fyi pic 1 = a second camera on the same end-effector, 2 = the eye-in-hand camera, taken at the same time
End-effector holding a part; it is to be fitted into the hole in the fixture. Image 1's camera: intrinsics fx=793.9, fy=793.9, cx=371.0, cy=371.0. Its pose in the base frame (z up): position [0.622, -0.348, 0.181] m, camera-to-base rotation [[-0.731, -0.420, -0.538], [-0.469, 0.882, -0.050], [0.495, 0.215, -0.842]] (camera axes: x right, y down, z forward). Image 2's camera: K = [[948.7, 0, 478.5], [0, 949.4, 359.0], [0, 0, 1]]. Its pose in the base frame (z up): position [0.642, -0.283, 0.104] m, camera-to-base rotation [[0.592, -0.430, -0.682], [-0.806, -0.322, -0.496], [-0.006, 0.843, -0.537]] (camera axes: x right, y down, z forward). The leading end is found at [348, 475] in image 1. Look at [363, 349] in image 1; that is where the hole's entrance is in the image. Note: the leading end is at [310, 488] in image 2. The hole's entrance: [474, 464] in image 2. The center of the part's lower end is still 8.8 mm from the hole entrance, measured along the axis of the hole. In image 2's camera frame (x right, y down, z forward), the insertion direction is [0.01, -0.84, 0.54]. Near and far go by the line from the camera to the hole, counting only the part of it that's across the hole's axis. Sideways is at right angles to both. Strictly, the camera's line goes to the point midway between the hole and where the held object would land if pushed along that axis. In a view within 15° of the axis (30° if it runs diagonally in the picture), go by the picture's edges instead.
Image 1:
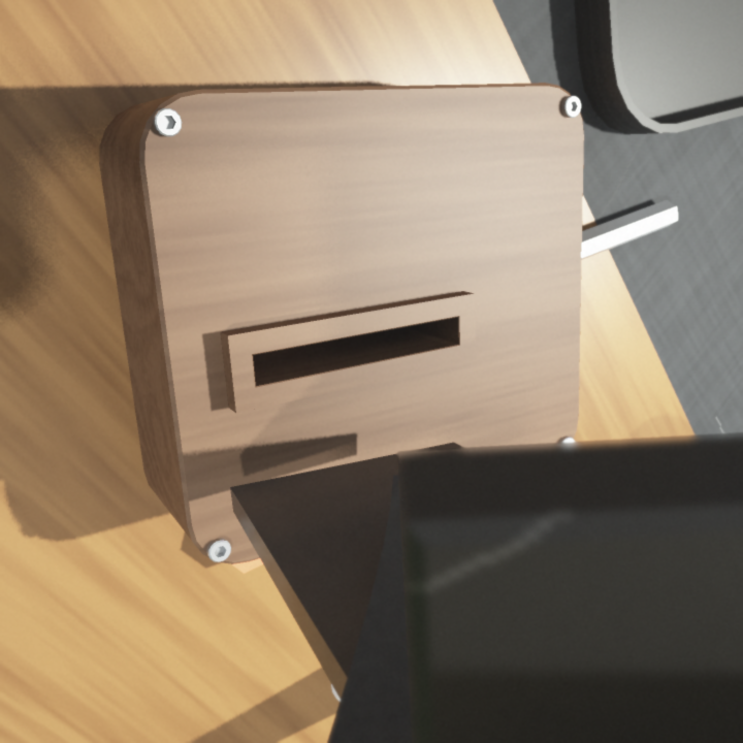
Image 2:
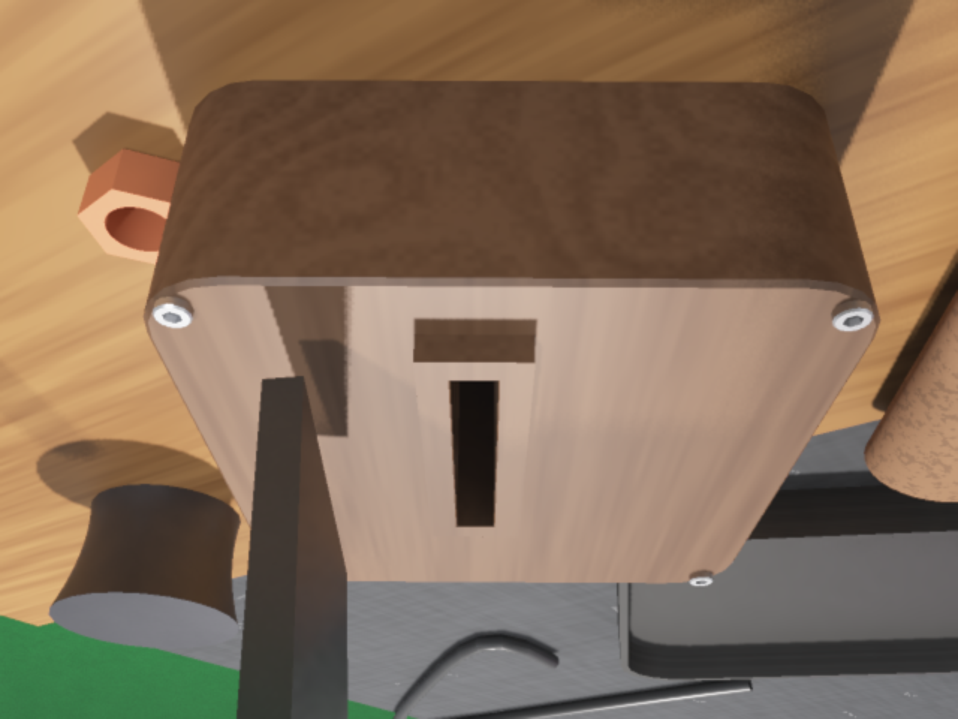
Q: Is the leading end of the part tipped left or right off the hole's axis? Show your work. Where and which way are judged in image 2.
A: Leading end at [310, 488]
30 mm back along its center line: [304, 699]
If it were straight, that would be at [285, 714]
The difference has a component of 21.6 px right
At about 8.43 px/mm, that's 21.6 / 8.43 = 2.6 mm
Its back end leans asin(2.6 / 30) = 5° that way, so its leading end points left
So: Left
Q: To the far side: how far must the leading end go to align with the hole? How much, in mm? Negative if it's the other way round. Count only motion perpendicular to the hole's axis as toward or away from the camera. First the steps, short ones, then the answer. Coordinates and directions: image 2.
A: Image 2: leading end at [310, 488], hole at [474, 464]
Image 1: leading end at [348, 475], hole at [363, 349]
Let g be the gap along the axis, d the offset away from image 2's camera, and s the offset to the right in image 2
s ≈ -23.6 mm
In image 2 it looks 3.5 mm out along the axis: 0.9 g + 0.44 d + 0.04 s = 3.5
In image 1 it looks 6.4 mm out along the axis: 0.52 g + 0.78 d - 0.33 s = 6.4
Solving: g = 8.6 mm, d = -7.5 mm
So: +7.5
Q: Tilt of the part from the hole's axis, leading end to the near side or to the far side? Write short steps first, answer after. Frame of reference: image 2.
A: If it were straight, the part would be seen about 66° from end-on
It's seen about 55° from end-on
Its back end leans 66 - 55 = 11° to the near side, so its leading end points to the far side
So: Far side
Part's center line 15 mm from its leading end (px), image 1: [373, 496]
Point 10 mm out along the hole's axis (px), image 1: [388, 359]
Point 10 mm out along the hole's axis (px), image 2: [474, 525]
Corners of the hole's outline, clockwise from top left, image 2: [449, 381], [498, 381], [493, 526], [456, 526]
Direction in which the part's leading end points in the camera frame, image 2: [-0.10, -0.74, 0.67]
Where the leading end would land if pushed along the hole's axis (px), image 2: [316, 432]
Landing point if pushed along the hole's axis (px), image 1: [328, 461]
